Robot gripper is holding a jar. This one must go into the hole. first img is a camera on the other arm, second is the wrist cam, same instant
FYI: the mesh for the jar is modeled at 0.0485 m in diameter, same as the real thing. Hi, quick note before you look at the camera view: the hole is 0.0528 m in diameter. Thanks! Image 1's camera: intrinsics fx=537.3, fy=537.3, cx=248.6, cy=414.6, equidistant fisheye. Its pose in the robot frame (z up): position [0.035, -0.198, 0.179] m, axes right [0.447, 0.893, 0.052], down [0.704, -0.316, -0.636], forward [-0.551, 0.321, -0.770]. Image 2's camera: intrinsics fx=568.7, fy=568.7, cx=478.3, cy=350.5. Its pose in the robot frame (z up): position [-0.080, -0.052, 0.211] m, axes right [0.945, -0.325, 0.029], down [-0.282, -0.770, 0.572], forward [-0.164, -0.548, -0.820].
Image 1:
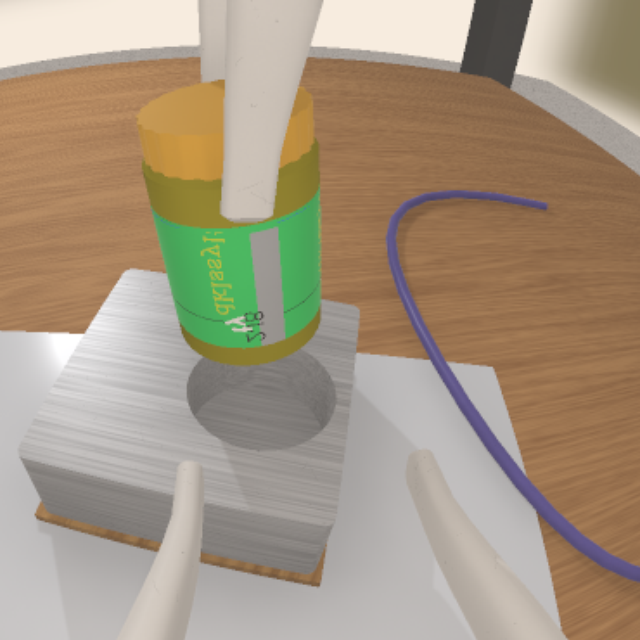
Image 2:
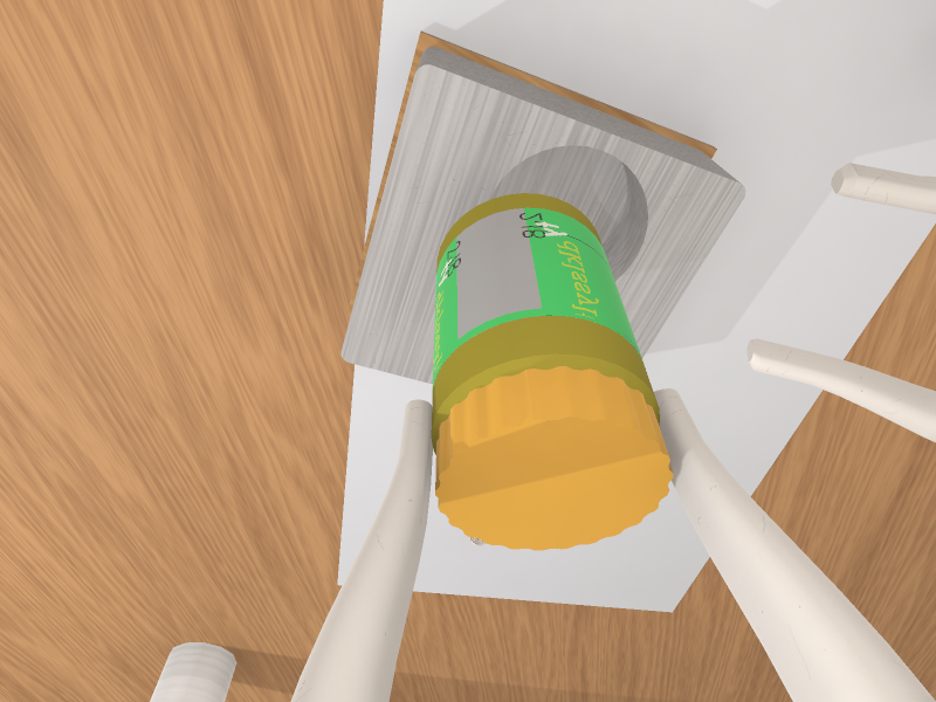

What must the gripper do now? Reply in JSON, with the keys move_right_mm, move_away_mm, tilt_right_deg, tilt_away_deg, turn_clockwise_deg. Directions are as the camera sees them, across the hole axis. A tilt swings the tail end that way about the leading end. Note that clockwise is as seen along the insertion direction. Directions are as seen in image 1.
{"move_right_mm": 6.0, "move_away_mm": -15.3, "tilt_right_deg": 8, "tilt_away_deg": 2, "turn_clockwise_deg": 0}
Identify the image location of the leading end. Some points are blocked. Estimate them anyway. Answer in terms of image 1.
[250, 318]
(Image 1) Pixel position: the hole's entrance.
[261, 389]
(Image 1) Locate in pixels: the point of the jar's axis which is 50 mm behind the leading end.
[234, 190]
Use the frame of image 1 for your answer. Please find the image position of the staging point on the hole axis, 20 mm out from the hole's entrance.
[266, 348]
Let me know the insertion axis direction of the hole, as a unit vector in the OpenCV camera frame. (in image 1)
[-0.05, 0.64, 0.77]
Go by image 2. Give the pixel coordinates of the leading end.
[519, 265]
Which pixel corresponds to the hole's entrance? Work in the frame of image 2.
[565, 230]
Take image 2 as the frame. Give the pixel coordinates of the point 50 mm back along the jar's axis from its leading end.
[537, 390]
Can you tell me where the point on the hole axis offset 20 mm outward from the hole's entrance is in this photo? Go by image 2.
[575, 257]
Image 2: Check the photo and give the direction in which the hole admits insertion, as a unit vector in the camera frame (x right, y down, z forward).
[-0.03, -0.57, 0.82]
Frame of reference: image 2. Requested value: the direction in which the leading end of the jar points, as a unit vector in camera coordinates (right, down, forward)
[-0.03, -0.69, 0.73]
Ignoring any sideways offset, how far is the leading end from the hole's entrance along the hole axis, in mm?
18.9 mm
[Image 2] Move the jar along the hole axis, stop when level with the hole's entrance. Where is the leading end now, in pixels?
[514, 239]
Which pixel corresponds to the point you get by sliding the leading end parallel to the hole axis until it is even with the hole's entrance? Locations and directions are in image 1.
[247, 357]
